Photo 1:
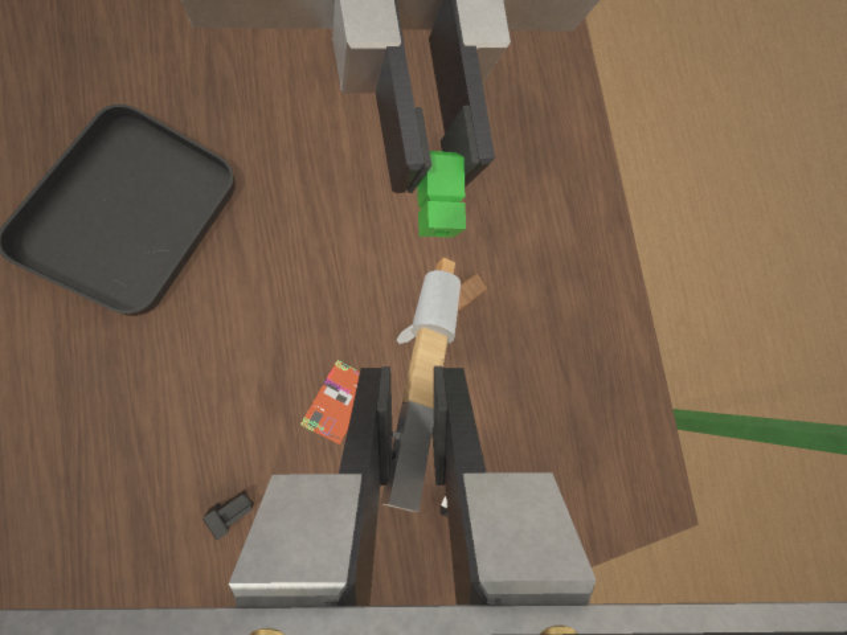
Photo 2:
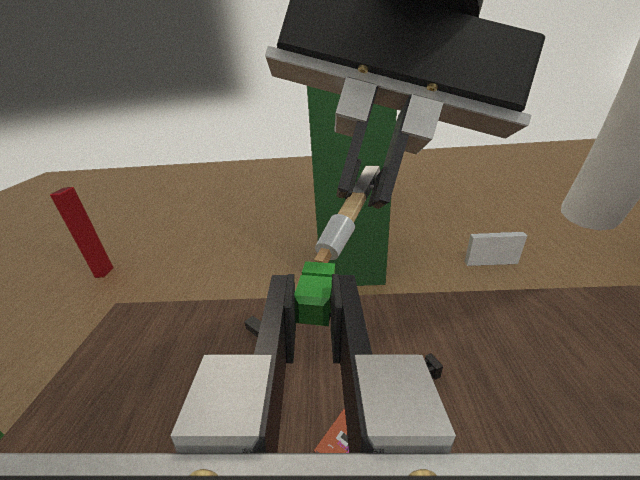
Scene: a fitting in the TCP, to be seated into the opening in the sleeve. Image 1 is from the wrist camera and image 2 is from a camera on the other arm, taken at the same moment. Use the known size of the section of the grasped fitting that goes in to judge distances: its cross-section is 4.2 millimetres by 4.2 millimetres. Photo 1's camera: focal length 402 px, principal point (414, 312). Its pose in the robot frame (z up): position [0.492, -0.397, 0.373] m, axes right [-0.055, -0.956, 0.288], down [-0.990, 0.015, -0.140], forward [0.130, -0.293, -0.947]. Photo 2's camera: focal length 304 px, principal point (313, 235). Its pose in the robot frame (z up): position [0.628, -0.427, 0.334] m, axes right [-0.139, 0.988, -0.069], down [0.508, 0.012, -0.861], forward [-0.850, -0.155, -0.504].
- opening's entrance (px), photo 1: (441, 232)
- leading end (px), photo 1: (446, 262)
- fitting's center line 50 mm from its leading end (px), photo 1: (416, 420)
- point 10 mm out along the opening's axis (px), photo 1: (442, 264)
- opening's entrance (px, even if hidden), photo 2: (320, 275)
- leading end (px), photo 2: (319, 263)
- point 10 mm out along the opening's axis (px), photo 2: (322, 262)
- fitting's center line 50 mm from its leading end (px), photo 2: (360, 192)
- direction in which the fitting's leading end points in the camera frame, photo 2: [-0.44, 0.69, -0.57]
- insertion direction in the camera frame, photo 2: [-0.15, 0.42, -0.90]
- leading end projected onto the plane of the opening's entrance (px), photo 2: (316, 275)
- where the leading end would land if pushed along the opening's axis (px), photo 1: (445, 233)

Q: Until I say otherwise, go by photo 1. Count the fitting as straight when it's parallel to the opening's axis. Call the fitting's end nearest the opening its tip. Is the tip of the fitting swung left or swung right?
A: It's swung right.

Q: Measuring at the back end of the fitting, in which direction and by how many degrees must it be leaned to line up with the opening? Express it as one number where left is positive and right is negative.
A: -10°

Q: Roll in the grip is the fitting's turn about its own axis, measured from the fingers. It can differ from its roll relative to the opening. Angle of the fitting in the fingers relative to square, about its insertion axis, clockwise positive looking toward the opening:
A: +26°

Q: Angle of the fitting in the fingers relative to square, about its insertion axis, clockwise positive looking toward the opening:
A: +26°

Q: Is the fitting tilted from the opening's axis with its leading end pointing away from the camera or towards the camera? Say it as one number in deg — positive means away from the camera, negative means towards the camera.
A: 28

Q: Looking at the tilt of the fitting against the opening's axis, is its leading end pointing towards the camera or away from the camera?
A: away

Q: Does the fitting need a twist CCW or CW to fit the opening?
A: It needs a 10° twist CCW.

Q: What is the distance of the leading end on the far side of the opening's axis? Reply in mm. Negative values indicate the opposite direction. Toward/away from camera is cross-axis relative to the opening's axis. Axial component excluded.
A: 1
